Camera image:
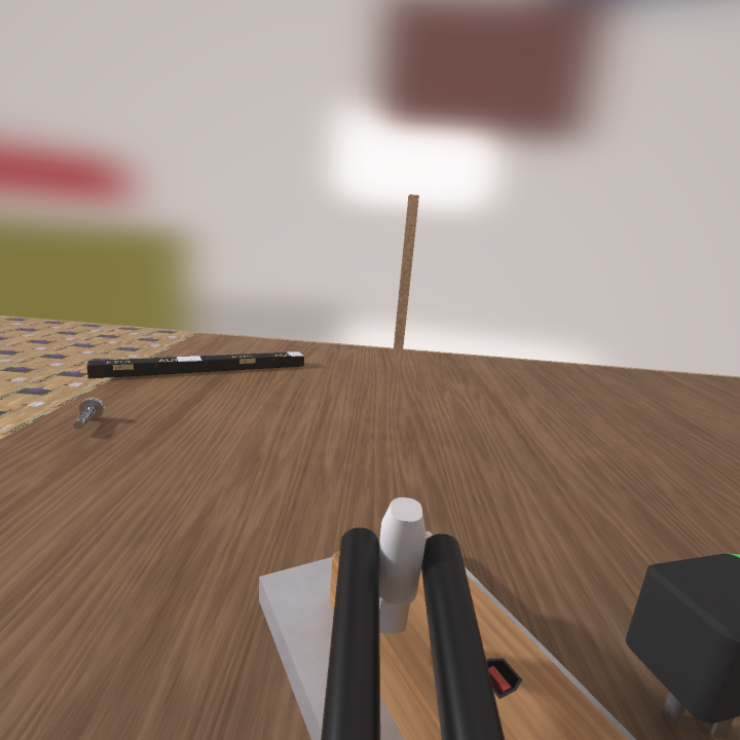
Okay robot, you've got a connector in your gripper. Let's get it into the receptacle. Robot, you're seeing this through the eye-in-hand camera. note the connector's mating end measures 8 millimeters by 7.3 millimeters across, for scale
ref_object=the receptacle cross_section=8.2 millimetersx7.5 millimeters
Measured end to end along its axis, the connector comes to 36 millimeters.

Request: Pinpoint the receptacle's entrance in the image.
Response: (499, 675)
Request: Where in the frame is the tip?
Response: (390, 620)
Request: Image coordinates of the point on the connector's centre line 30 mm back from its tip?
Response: (403, 529)
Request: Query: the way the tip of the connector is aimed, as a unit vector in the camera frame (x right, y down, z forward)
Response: [-0.08, 0.92, 0.38]
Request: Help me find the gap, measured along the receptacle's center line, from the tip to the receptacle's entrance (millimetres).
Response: 7 mm
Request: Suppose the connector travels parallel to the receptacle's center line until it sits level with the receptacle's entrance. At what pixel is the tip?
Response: (388, 641)
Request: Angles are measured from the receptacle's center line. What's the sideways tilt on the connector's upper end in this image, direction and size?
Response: Right, 1.6°
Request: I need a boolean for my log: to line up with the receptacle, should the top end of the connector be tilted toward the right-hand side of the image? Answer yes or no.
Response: no
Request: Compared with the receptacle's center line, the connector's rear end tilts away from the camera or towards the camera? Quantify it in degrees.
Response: Towards, 5.0°
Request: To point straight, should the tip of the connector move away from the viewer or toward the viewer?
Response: toward
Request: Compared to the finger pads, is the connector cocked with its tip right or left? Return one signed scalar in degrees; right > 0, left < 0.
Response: 0.0
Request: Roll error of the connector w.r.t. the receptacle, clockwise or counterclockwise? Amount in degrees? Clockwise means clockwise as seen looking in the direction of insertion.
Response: Clockwise, 28.0°
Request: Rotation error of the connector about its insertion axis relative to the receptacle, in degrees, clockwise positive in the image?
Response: +28.0
